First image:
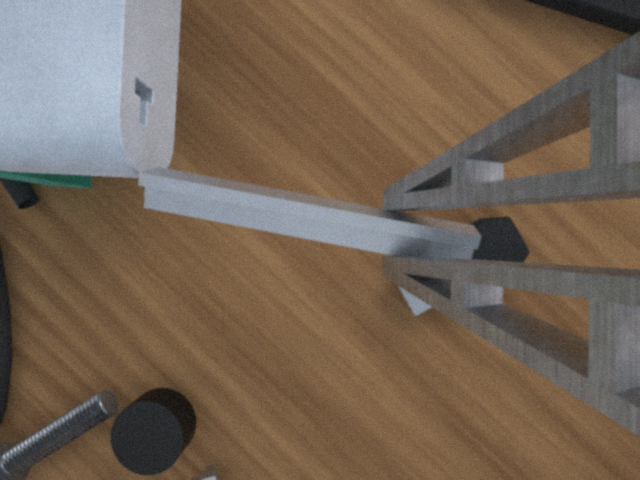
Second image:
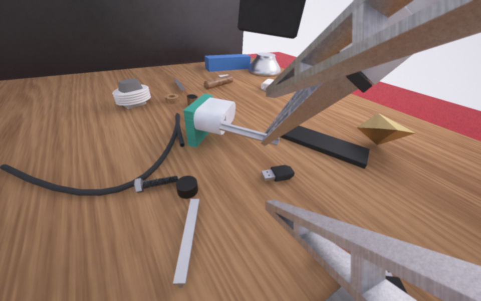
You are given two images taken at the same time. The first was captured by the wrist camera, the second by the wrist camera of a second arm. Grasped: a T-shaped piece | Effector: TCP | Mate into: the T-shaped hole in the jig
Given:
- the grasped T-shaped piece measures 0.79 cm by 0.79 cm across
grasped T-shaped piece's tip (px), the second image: (221, 126)
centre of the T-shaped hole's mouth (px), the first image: (144, 104)
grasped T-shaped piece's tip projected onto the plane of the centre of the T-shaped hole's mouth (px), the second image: (219, 126)
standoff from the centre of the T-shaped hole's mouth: 0.18 cm
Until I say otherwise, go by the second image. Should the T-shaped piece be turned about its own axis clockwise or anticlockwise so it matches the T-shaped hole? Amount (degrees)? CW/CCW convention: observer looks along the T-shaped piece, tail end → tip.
clockwise, 16.6 degrees
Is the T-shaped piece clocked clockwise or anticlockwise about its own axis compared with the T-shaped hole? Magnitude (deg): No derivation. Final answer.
anticlockwise, 16.6 degrees
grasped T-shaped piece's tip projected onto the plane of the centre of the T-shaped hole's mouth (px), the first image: (139, 187)
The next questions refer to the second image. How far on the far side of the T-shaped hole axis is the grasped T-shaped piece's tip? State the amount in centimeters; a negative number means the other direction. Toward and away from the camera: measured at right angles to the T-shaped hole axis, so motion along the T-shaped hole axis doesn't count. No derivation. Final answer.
-1.50
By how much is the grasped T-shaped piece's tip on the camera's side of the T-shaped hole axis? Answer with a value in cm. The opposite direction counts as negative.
1.50
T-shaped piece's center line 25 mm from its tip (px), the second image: (241, 132)
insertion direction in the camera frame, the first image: [-1.00, -0.05, 0.05]
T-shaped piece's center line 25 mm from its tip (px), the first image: (264, 210)
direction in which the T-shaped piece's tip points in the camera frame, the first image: [-0.98, -0.19, 0.07]
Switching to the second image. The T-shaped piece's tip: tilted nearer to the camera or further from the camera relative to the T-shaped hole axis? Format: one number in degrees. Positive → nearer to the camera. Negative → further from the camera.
-7.2
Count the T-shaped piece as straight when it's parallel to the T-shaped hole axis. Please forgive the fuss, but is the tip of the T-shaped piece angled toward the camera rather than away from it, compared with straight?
No
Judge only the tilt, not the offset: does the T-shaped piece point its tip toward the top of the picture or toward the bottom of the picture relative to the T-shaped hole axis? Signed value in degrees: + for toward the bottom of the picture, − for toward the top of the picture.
-3.0
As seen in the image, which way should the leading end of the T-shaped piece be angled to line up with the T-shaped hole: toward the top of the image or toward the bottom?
bottom
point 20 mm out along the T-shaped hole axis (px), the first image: (238, 108)
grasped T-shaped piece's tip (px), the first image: (147, 188)
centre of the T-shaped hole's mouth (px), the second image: (224, 119)
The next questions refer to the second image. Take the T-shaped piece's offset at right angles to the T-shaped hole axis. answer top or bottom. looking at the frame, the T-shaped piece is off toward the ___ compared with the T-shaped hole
bottom
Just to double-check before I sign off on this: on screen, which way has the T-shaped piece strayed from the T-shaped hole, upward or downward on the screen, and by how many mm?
Downward, 8.8 mm
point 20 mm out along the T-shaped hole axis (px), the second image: (240, 123)
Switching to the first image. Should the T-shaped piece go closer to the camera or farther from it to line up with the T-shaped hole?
Farther
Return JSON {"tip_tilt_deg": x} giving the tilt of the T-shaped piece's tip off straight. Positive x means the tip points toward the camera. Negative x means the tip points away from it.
{"tip_tilt_deg": -2.4}
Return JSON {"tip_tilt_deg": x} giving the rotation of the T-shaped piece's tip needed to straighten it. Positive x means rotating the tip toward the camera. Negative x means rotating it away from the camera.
{"tip_tilt_deg": 2.4}
